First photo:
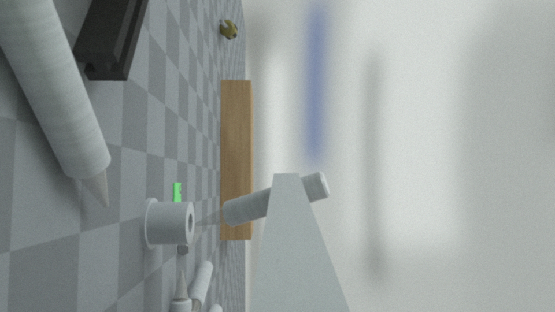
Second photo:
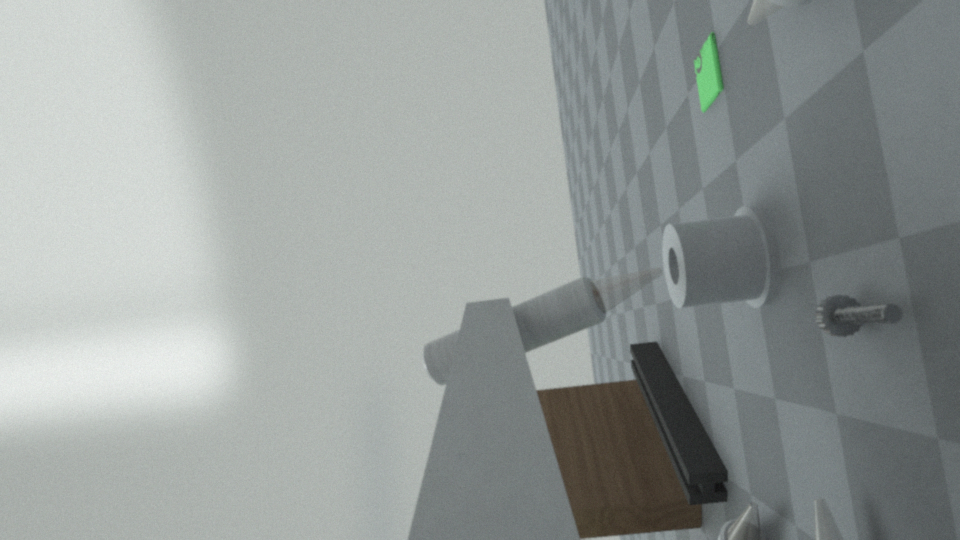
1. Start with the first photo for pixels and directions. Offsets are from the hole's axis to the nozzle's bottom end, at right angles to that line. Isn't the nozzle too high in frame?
No

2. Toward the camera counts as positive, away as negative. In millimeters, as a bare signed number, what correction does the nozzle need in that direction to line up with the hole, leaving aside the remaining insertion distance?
-1

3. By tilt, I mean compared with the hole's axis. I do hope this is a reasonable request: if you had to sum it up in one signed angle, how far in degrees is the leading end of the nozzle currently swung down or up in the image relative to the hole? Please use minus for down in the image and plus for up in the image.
-15.4°

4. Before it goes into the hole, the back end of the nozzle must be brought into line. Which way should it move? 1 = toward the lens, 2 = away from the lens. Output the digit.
2

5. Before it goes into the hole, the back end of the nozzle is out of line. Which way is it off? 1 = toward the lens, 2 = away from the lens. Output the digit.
1
